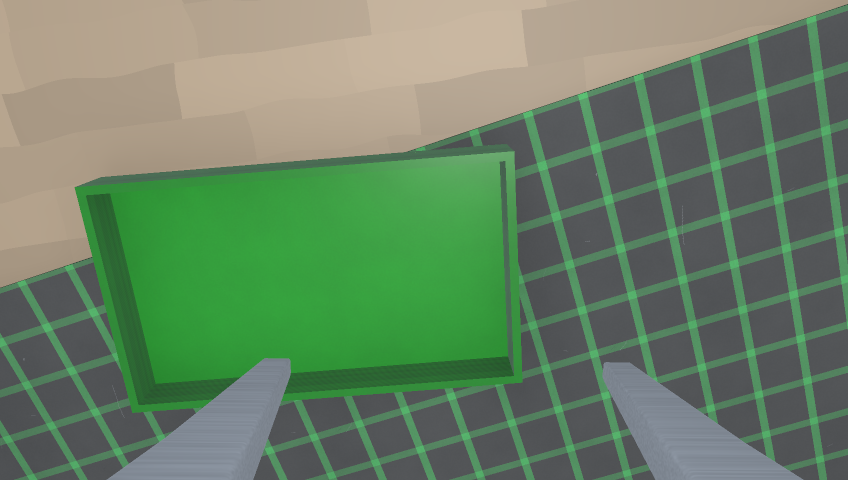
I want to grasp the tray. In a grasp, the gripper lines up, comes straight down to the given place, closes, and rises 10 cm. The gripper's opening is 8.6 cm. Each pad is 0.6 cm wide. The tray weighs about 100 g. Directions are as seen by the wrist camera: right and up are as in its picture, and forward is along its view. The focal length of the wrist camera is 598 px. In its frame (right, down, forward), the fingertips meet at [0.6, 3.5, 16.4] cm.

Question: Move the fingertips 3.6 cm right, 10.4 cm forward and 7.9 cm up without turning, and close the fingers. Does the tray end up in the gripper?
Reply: No.

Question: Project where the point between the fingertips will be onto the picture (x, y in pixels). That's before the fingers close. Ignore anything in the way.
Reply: [519, 142]

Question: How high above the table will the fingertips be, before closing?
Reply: 1.4 cm

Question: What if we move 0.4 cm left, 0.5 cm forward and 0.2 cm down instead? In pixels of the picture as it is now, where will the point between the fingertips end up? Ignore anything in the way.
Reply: [431, 371]

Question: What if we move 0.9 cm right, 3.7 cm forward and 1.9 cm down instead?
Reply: [471, 401]

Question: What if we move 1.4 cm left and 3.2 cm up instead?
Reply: [397, 252]

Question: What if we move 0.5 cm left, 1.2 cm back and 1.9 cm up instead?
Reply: [428, 301]

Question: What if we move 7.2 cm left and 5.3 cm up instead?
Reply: [184, 175]

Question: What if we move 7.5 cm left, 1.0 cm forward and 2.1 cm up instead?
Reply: [188, 288]

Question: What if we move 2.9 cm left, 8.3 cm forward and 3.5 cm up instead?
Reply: [369, 241]

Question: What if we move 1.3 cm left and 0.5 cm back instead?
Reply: [399, 372]
